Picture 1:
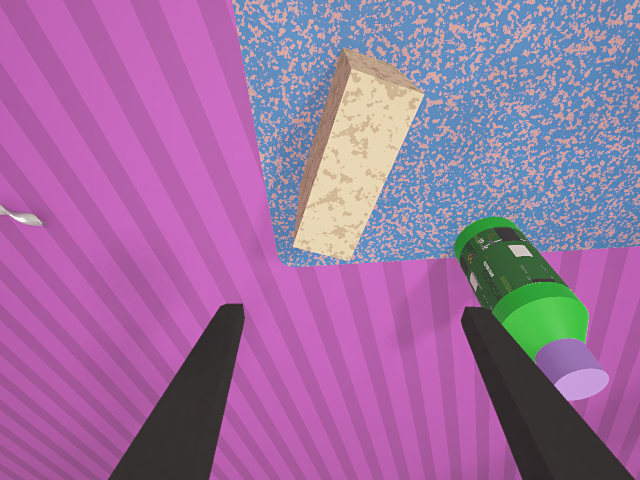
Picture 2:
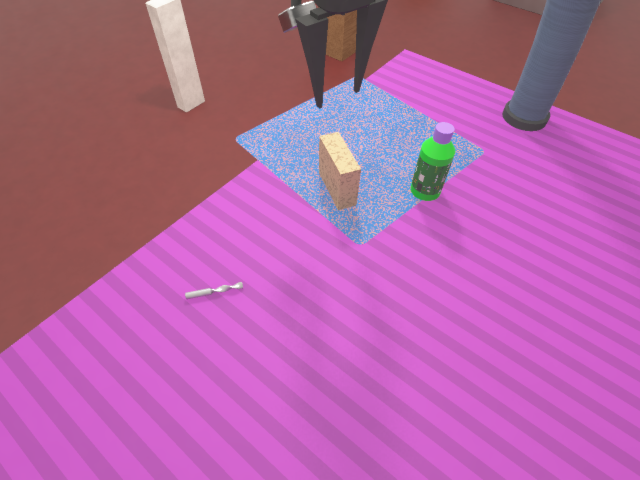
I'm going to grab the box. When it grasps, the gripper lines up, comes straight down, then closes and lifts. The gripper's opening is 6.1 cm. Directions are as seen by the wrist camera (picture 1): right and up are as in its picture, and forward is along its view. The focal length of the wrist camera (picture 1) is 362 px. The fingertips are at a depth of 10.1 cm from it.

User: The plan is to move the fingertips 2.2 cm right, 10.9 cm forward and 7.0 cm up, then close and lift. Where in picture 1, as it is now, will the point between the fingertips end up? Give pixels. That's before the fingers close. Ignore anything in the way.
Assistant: (374, 154)

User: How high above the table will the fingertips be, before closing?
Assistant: 5.1 cm

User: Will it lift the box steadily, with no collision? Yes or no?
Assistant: No

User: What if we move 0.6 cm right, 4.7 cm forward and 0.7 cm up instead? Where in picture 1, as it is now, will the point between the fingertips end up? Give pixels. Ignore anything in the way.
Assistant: (357, 273)

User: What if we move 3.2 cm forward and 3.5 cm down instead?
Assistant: (345, 390)

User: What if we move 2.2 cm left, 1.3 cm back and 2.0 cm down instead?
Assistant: (267, 403)

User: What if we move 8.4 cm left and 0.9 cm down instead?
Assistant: (50, 345)

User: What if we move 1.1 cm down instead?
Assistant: (353, 349)

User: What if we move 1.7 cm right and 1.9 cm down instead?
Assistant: (413, 379)

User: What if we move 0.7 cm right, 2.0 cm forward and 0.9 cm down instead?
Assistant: (367, 327)

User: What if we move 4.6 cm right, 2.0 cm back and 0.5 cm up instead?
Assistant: (566, 305)
